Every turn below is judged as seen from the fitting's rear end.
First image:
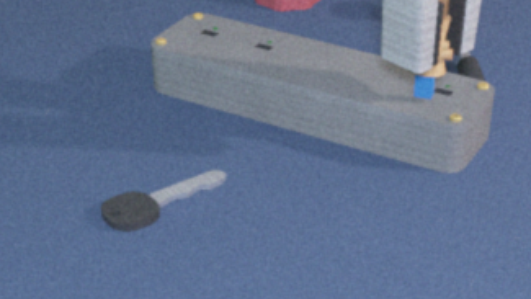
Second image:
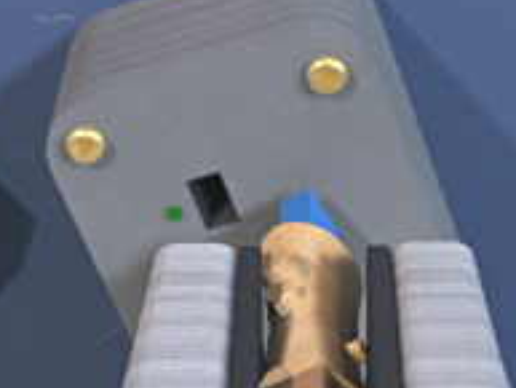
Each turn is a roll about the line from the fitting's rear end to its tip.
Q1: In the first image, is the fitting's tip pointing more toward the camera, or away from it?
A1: away

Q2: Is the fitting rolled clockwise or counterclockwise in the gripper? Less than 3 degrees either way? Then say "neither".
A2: counterclockwise

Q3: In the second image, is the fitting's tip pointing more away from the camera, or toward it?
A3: away

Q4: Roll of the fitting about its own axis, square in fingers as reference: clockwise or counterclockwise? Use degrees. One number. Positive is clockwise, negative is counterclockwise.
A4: -28
